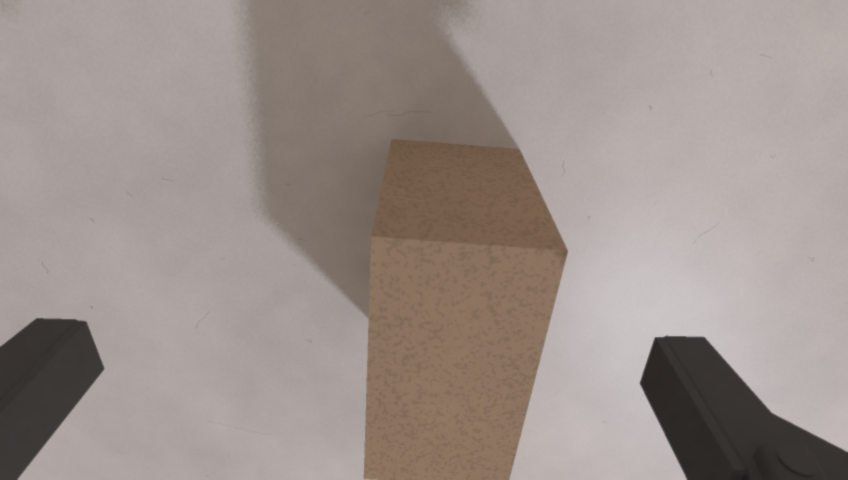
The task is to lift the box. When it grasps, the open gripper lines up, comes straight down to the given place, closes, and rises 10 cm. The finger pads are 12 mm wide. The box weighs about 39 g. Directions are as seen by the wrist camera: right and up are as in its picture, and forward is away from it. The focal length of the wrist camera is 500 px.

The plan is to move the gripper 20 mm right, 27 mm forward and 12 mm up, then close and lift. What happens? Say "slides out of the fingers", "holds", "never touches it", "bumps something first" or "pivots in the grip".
holds

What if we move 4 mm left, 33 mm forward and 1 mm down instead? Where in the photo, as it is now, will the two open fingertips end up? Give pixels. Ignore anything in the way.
[164, 319] and [570, 330]

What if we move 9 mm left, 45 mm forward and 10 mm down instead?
[169, 347] and [540, 358]

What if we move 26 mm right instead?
[234, 344] and [782, 359]

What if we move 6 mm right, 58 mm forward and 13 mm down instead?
[240, 349] and [580, 358]

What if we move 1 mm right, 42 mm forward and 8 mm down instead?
[200, 341] and [579, 351]

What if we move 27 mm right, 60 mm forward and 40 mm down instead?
[314, 432] and [648, 441]
